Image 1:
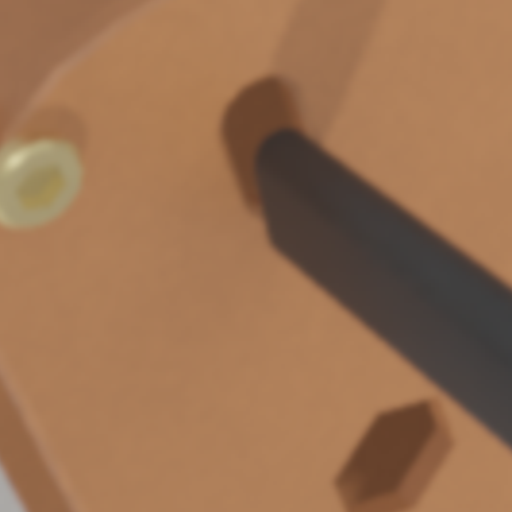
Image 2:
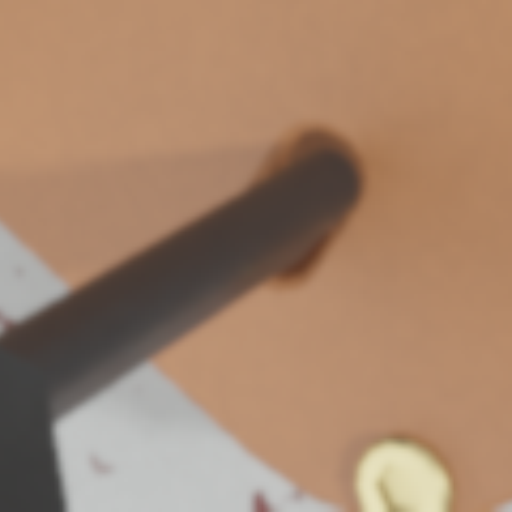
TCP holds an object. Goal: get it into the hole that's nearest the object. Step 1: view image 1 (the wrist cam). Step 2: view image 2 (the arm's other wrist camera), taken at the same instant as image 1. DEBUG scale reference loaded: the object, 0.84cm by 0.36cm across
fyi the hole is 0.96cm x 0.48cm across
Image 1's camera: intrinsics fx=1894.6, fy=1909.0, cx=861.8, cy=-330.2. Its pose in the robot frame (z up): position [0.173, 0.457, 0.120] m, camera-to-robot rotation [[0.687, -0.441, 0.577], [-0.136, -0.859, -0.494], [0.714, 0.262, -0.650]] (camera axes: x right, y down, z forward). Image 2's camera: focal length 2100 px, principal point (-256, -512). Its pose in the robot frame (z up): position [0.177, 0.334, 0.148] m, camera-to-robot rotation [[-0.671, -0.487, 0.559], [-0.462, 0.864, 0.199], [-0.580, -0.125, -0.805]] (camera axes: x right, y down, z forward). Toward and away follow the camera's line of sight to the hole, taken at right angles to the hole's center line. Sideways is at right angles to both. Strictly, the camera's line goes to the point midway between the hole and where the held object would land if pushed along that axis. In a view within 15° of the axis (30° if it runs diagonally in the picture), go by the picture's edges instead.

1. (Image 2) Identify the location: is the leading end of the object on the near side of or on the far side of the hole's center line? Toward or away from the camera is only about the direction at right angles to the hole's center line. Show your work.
Image 2: tip at (302, 207), hole at (295, 206)
Image 1: tip at (288, 191), hole at (273, 147)
Let g be the gap along the axis, d the offset away from image 2's camera, and s the offset downward in image 2
s ≈ 0.2 mm
In image 2 it looks -0.4 mm out along the axis: 0.4 g + 0.92 d = -0.4
In image 1 it looks 2.4 mm out along the axis: 0.66 g - 0.47 d - 0.58 s = 2.4
Solving: g = 2.7 mm, d = -1.6 mm
Final answer: near side
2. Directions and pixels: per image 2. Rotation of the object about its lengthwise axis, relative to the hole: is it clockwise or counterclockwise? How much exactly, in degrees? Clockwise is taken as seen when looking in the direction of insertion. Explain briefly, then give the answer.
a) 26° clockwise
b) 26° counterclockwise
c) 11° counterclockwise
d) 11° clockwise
Across its tip, its midline runs from (279, 181) to (326, 233)
Matched to the hole, that would run from (276, 185) to (329, 229)
So it's rolled about 11° clockwise
Final answer: d
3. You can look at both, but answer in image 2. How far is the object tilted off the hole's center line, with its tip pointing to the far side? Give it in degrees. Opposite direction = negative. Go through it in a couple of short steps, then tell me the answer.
Tip at (302, 207)
20 mm back along its center line: (137, 311)
If it were straight, that would be at (153, 269)
The difference has a component of 32.4 px to the far side
At about 18.13 px/mm, that's 32.4 / 18.13 = 1.8 mm
Its tail end leans asin(1.8 / 20) = 5° that way, so its tip points to the near side
Final answer: -5
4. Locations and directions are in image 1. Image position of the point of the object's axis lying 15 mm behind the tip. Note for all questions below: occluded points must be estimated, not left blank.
(415, 291)
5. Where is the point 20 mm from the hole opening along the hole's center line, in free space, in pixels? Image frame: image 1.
(460, 303)
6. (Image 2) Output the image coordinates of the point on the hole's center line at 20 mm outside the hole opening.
(148, 266)
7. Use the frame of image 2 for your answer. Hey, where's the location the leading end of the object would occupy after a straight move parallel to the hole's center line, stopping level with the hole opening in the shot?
(320, 200)
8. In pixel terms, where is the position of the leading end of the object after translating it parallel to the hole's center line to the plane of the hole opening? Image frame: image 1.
(265, 171)
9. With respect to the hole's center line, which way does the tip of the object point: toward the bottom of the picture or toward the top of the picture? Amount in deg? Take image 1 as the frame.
down, 1°
